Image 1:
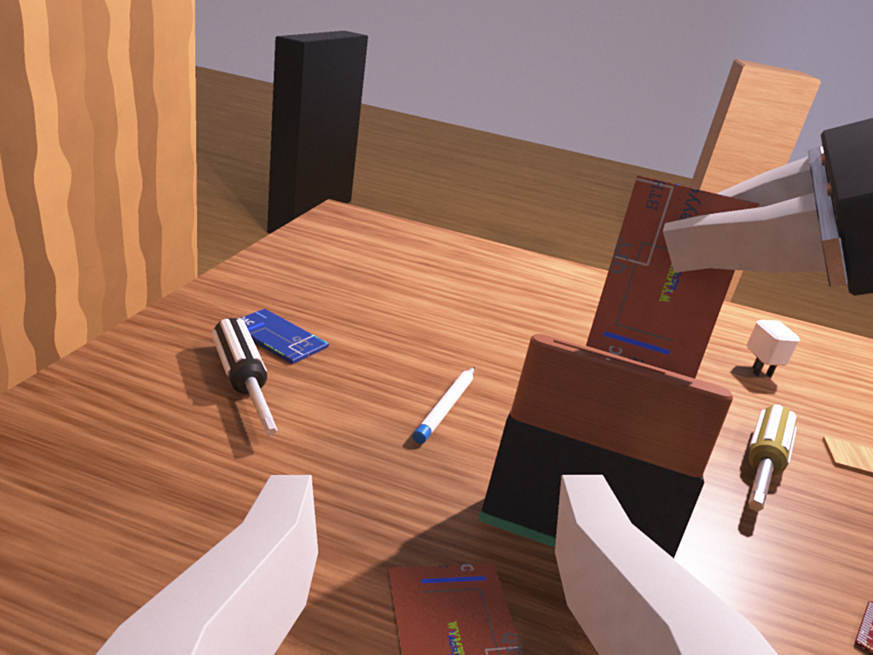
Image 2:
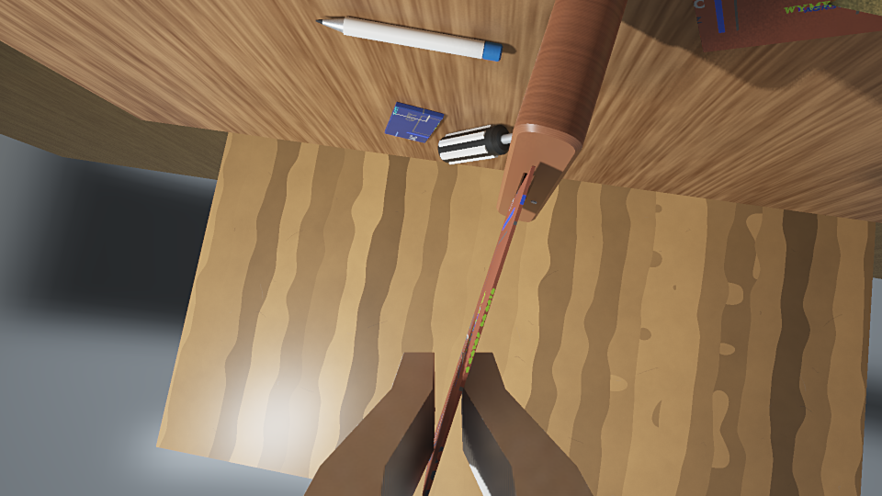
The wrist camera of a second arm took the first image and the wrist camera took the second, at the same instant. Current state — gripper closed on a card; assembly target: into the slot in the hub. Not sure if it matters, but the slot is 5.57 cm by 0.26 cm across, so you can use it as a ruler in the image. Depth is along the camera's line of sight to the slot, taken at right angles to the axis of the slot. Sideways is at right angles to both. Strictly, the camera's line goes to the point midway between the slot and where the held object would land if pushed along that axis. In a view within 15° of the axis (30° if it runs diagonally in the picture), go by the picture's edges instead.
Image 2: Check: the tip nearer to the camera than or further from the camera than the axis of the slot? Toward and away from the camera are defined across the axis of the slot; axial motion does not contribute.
Nearer

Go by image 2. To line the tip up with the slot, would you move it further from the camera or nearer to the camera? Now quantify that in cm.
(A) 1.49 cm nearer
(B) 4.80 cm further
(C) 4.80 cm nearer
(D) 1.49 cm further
D

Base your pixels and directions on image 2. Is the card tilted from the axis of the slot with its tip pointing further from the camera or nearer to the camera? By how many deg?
0°

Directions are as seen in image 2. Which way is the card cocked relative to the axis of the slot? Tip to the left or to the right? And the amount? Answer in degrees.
0°

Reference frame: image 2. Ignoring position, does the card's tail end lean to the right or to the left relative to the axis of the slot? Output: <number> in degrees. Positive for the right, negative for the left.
0

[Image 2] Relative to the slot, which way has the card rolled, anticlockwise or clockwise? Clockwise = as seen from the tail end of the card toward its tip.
Clockwise

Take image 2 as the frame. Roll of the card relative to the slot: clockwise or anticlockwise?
Clockwise

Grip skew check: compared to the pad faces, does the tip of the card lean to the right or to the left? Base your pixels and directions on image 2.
Right
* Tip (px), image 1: (639, 361)
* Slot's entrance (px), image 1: (608, 356)
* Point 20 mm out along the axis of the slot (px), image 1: (620, 319)
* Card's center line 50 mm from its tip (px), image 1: (671, 265)
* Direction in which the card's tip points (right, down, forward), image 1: [-0.20, 0.92, 0.33]
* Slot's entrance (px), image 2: (520, 197)
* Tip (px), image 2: (520, 190)
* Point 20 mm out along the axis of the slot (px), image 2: (502, 254)
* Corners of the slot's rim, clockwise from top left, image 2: (525, 173), (534, 176), (516, 214), (510, 212)
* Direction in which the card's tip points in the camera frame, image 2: [0.32, -0.94, 0.11]
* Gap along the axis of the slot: 0.16 cm
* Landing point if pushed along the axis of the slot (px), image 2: (521, 185)
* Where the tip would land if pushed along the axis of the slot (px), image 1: (638, 364)
